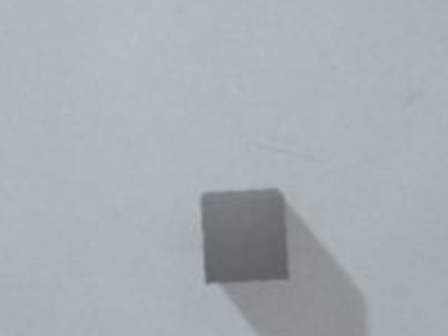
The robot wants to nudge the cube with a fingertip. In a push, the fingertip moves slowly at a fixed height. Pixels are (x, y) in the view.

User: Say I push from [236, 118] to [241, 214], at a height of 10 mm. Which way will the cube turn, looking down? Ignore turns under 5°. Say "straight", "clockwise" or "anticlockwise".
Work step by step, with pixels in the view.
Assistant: In the view, it goes mostly down.
The center of mass is at [242, 233].
The push's line passes through the center of mass.
Pushing down, through the center of mass, slides it with almost no turn.
Answer: straight
